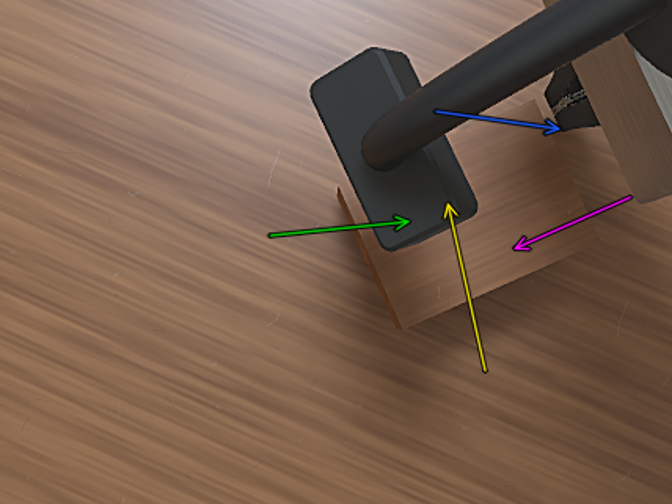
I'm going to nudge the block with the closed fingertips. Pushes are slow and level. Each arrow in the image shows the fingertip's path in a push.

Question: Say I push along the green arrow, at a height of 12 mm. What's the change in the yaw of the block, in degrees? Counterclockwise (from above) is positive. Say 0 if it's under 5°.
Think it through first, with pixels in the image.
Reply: The push goes from (270, 235) to (408, 221).
In the image, it goes mostly right.
The center of mass is at (462, 217).
The push's line passes through the center of mass.
Pushing right, through the center of mass, slides it with almost no turn.
Answer: 0
